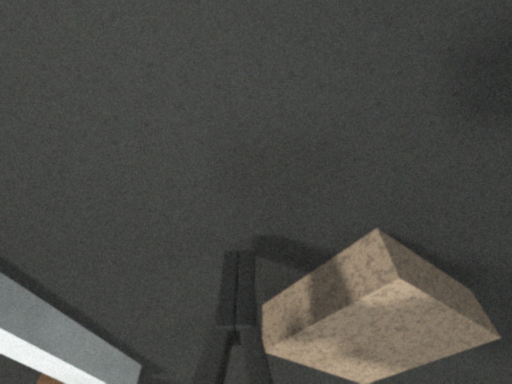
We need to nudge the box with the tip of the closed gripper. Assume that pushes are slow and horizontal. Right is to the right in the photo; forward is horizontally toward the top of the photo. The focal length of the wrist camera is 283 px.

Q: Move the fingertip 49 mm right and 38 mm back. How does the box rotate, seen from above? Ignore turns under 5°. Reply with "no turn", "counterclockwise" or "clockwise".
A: no turn

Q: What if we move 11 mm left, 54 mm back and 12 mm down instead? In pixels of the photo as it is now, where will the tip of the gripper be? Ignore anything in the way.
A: (226, 302)

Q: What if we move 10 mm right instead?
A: (264, 261)

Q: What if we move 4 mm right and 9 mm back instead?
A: (250, 273)
